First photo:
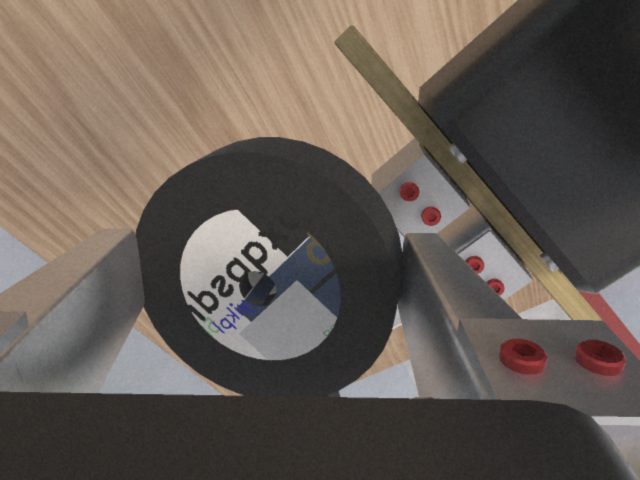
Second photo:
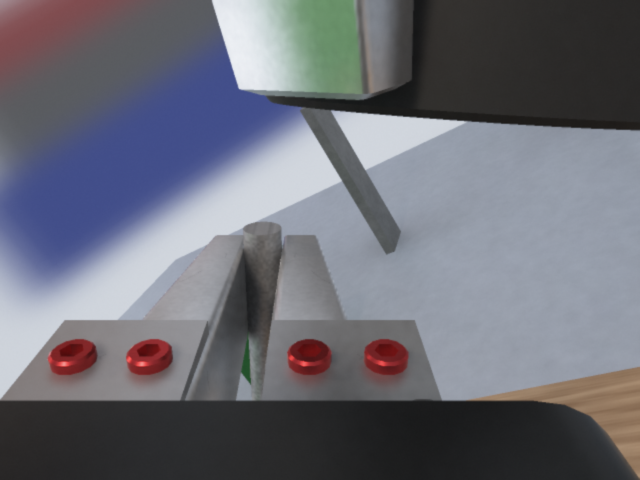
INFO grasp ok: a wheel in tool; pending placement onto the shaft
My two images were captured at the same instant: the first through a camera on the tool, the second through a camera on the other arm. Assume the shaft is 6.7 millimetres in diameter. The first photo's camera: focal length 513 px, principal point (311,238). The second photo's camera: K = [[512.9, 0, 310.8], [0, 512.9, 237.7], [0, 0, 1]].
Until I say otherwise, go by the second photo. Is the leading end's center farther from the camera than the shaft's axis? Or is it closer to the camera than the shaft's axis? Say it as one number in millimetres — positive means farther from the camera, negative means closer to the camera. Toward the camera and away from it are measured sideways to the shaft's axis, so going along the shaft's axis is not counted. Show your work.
The second photo: leading end at (453,112), shaft at (262,228)
The first photo: leading end at (279,258), shaft at (335,327)
Let g be the gap along the axis, d the offset away from the second photo's camera, and s the offset to the right in the second photo
s ≈ 28.8 mm
In the second photo it looks 14.9 mm out along the axis: 0.94 g + 0.34 d - 0.06 s = 14.9
In the first photo it looks -14.1 mm across the axis (right is positive): -0.68 d - 0.73 s = -14.1
Solving: g = 21.4 mm, d = -10.2 mm
=> -10.2
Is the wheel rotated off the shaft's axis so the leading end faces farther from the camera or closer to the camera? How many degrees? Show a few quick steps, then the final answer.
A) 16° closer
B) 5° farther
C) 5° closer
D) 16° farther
If it were straight, the wheel would be seen about 83° from end-on
It's seen about 88° from end-on
Its tail end leans 88 - 83 = 5° farther from the camera, so its leading end points closer to the camera
=> C
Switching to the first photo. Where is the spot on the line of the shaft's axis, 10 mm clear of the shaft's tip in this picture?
(332,347)
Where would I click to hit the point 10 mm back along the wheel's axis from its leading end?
(264,279)
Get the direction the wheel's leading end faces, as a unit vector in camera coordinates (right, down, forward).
[0.24, -0.37, 0.90]
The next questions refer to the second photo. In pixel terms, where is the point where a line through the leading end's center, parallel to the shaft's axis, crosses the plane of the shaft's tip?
(439,255)
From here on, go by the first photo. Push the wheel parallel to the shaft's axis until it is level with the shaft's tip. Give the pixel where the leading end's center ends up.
(296,224)
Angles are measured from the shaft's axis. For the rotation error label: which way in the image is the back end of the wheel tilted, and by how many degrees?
Left, 6°
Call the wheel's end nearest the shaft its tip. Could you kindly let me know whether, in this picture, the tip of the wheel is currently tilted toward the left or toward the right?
The tip is tilted toward the right.
